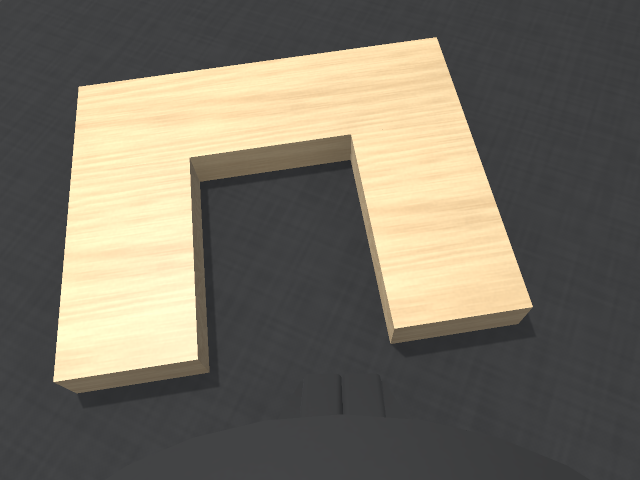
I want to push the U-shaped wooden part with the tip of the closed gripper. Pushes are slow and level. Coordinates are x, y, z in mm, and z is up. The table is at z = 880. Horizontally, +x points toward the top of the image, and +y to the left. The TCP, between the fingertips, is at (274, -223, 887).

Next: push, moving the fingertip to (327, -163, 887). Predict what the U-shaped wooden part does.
It slides, and turns clockwise by about 40° (seen from above).
